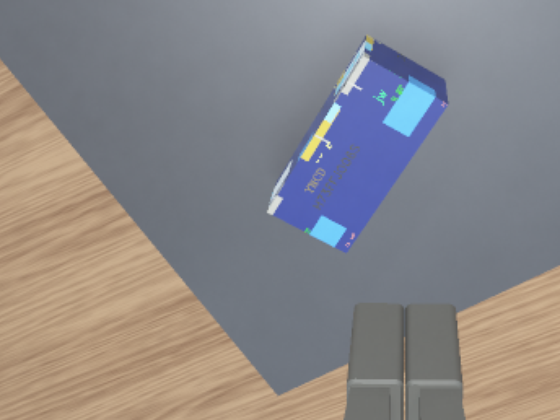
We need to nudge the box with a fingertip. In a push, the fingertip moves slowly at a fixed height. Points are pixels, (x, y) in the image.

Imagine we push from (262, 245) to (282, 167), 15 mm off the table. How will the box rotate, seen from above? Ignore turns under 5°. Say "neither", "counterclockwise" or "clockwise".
clockwise
